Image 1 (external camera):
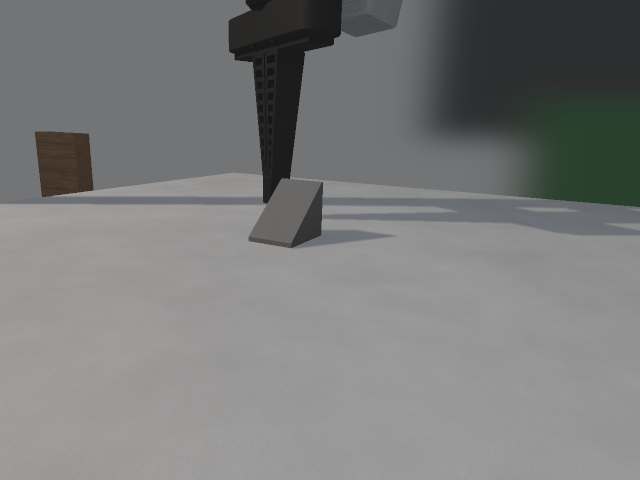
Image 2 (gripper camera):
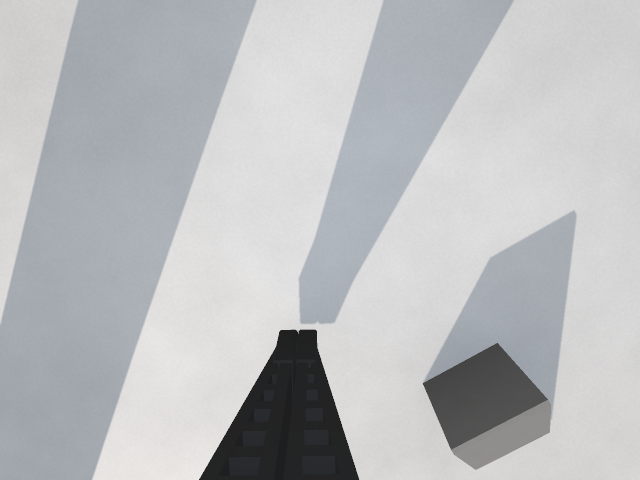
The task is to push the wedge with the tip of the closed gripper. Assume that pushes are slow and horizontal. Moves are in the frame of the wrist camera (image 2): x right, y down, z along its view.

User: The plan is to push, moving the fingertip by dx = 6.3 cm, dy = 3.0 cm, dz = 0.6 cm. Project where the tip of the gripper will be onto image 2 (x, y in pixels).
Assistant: (474, 433)

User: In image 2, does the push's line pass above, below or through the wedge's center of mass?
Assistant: Below it

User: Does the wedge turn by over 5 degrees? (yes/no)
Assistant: yes

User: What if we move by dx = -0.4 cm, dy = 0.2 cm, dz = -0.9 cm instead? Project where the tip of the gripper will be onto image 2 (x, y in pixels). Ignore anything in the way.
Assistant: (285, 367)
